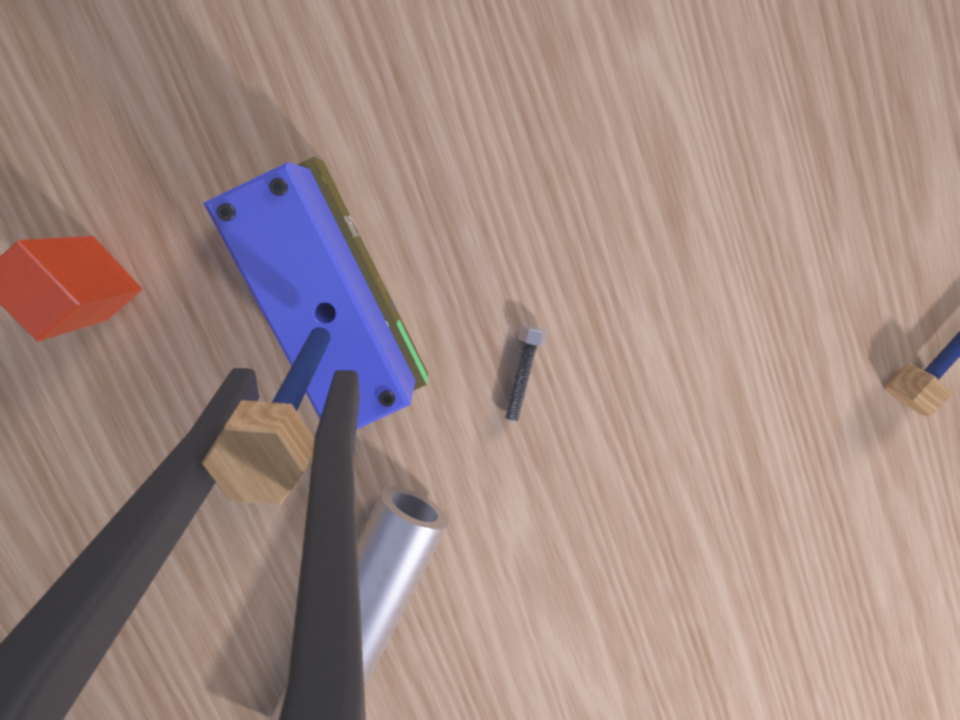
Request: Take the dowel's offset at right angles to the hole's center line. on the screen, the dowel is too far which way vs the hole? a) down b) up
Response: a

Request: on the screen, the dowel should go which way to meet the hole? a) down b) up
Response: b

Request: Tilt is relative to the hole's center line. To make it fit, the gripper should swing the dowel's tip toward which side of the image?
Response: Left

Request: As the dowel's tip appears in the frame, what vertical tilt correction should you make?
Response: Tip tilted down

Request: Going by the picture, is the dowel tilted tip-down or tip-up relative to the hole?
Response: tip-up

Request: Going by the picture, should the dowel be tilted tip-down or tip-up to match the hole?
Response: tip-down
